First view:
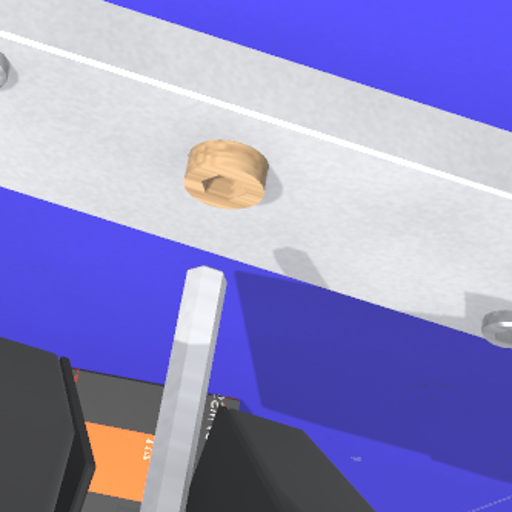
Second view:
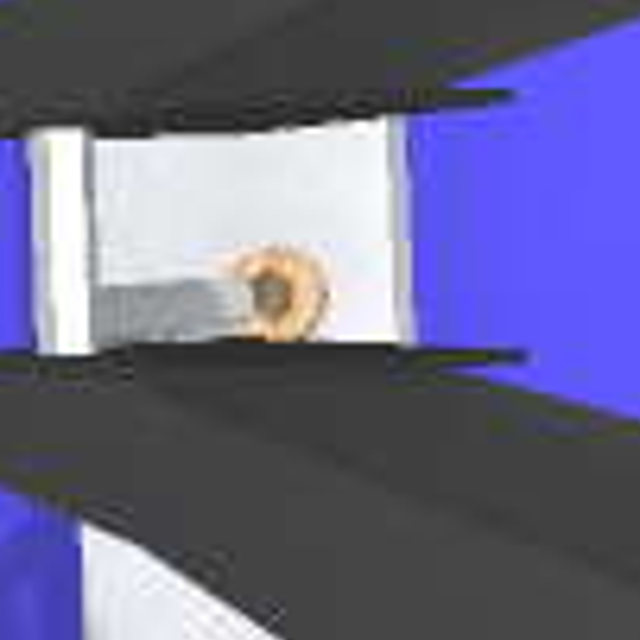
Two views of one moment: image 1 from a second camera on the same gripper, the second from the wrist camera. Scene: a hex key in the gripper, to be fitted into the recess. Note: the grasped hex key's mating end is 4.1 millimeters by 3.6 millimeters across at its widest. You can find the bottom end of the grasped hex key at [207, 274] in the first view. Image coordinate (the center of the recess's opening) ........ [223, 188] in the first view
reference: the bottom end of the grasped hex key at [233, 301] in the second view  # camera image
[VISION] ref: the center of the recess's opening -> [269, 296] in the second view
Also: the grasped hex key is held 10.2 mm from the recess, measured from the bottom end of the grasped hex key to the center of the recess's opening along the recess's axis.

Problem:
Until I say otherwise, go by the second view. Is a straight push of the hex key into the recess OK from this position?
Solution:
Yes. It's lined up and straight, so guide it straight in.
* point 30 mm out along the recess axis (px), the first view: [173, 460]
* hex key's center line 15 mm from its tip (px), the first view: [181, 412]
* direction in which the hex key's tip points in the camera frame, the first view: [0.24, -0.84, 0.48]
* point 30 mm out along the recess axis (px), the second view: [149, 313]
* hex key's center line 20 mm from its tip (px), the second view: [147, 312]
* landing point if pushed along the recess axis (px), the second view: [269, 296]
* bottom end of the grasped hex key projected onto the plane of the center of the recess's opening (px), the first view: [223, 188]
